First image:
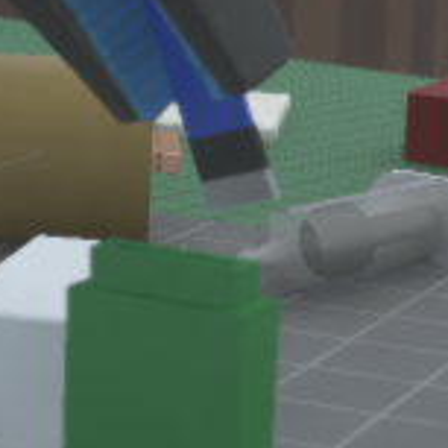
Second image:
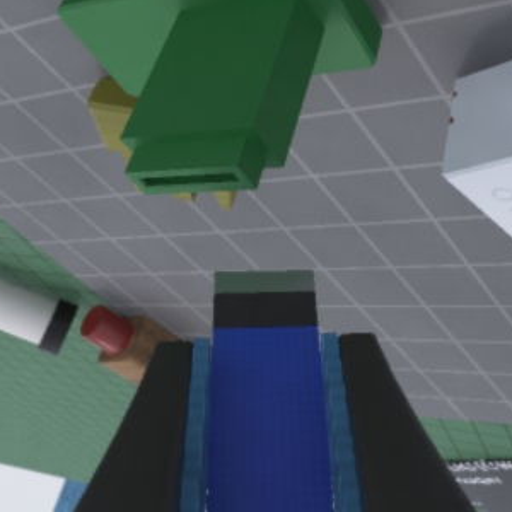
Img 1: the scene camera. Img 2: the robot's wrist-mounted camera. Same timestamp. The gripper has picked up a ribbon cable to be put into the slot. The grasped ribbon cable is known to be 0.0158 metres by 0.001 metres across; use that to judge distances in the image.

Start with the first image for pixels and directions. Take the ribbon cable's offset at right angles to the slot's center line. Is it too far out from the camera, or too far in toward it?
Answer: Too far out from the camera, 21 mm.
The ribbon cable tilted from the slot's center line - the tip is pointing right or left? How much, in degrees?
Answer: Right, 21°
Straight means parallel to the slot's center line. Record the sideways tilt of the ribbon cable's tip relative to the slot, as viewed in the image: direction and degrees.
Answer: Right, 21°
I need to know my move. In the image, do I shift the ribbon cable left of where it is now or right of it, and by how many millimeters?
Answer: Left of it, 9 mm
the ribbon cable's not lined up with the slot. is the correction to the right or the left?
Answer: to the left
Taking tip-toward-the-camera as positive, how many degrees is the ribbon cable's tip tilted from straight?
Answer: 6 degrees
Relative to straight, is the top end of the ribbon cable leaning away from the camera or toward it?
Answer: It leans 6 degrees away from the camera.
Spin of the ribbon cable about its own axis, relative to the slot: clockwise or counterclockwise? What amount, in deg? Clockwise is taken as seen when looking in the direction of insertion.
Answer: Clockwise, 28°
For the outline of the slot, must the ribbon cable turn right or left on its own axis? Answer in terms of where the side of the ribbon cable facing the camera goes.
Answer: Right
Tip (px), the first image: (244, 204)
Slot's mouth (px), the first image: (175, 253)
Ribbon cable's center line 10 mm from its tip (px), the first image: (221, 132)
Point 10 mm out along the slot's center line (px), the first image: (178, 173)
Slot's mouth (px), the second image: (188, 181)
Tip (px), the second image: (264, 272)
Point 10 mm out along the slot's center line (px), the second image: (164, 242)
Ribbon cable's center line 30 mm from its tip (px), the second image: (269, 467)
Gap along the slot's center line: 2 mm
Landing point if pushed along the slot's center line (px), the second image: (268, 258)
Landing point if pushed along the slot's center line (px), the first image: (243, 222)
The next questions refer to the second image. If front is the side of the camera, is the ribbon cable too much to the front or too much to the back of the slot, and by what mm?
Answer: Too much to the back, 16 mm.
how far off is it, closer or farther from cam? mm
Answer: farther, 16 mm
